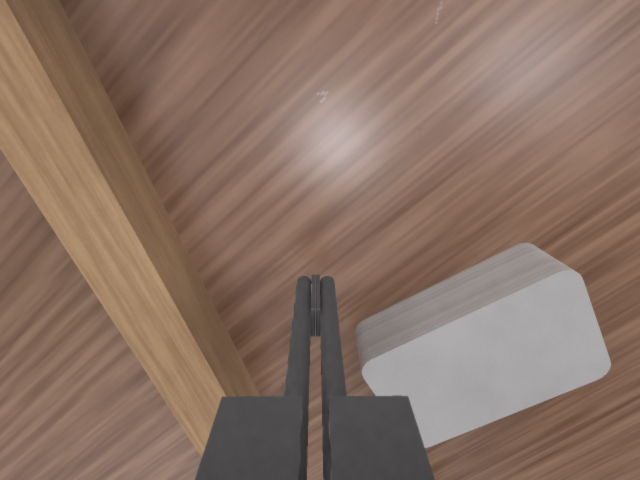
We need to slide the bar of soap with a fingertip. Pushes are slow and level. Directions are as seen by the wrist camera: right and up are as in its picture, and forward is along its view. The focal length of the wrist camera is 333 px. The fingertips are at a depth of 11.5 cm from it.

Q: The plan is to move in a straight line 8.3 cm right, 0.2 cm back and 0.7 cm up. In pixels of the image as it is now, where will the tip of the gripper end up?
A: (558, 267)

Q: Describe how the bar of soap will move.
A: It slides, and turns clockwise by about 15° (seen from above).
